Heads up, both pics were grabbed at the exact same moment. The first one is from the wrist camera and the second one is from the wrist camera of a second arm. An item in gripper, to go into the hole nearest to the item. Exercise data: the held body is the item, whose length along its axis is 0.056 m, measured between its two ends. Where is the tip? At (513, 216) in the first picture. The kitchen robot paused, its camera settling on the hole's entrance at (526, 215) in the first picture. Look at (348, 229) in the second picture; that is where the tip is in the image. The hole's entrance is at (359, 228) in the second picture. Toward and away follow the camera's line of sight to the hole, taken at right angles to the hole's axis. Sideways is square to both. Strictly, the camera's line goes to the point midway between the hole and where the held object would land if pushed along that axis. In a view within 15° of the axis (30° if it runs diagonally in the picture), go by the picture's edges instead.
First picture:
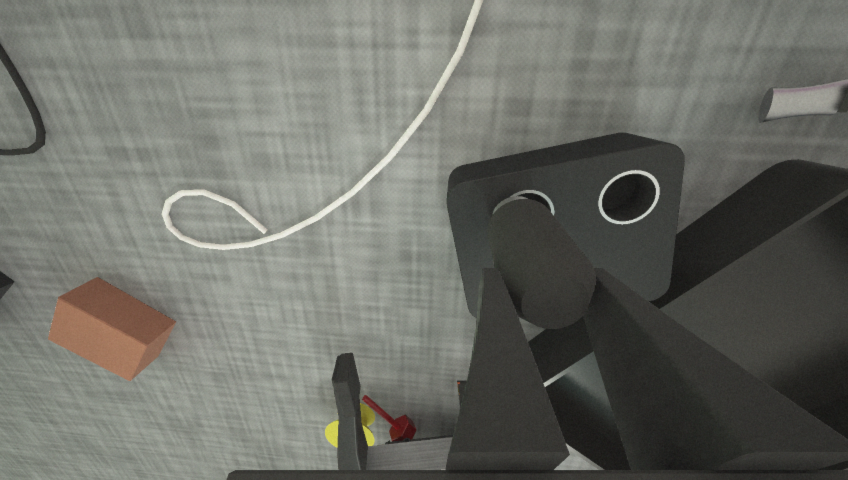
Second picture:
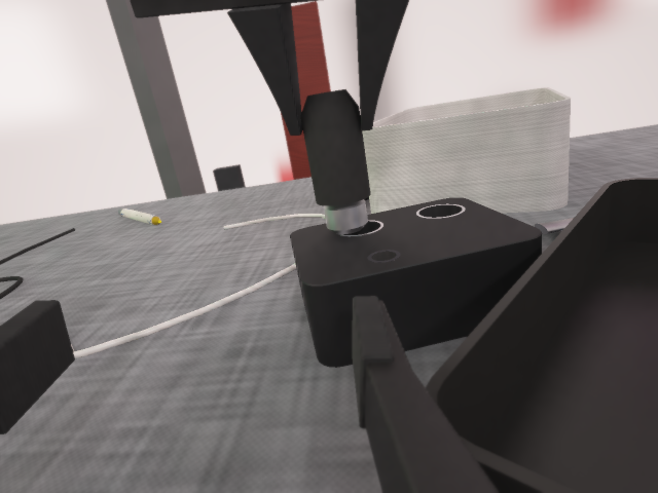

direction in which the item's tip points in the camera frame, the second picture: [0.16, 0.93, 0.33]
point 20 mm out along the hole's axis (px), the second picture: (352, 182)
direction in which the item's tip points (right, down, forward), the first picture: [0.09, -0.43, 0.90]
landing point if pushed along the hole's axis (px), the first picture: (513, 215)
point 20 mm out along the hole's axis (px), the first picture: (538, 237)
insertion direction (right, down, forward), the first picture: [0.09, -0.43, 0.90]
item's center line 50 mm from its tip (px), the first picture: (547, 288)
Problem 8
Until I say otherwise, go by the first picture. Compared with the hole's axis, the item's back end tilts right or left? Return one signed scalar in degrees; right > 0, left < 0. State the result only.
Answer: 0
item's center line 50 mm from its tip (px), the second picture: (329, 108)
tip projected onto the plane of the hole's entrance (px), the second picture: (348, 229)
